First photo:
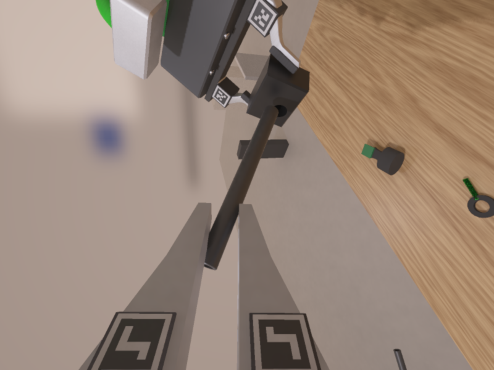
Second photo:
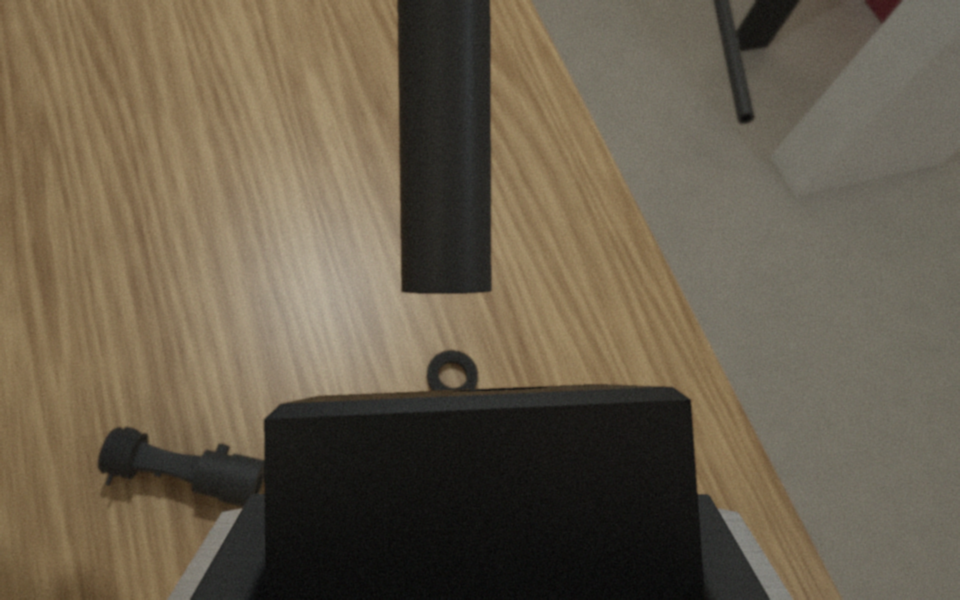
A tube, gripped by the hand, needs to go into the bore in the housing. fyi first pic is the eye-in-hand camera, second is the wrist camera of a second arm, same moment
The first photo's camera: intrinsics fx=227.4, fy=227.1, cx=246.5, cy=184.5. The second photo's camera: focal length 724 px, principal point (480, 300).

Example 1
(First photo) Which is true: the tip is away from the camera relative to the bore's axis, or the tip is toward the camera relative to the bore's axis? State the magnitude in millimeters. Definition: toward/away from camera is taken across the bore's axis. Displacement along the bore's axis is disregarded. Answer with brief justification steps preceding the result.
The first photo: tip at (271, 111), bore at (279, 111)
The second photo: tip at (446, 291), bore at (499, 389)
Let g be the gap along the axis, d the offset away from the first photo's camera, and s the offset to the right in the first photo
s ≈ -6.1 mm
In the first photo it looks 0.8 mm out along the axis: 0.67 g + 0.74 d + 0.02 s = 0.8
In the second photo it looks 11.9 mm out along the axis: 1.0 g + 0.01 d + 0.02 s = 11.9
Solving: g = 12.1 mm, d = -9.7 mm
Final answer: toward, 9.7 mm

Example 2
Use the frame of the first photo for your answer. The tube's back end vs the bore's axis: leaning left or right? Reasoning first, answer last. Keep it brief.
Tip at (271, 111)
50 mm back along its center line: (250, 161)
If it were straight, that would be at (263, 165)
The difference has a component of 13.3 px left
At about 1.54 px/mm, that's 13.3 / 1.54 = 8.6 mm
Its back end leans asin(8.6 / 50) = 10° that way, so its tip points right
Final answer: left
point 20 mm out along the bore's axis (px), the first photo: (277, 129)
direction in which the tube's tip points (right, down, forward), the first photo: [0.32, -0.80, 0.50]
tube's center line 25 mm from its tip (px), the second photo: (444, 78)
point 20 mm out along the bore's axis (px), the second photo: (492, 239)
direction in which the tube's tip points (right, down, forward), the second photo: [0.01, 1.00, 0.07]
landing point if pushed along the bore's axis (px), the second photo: (450, 393)
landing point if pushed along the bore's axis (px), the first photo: (272, 100)

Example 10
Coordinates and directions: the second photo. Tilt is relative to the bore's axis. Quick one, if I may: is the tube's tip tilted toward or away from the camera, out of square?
Away
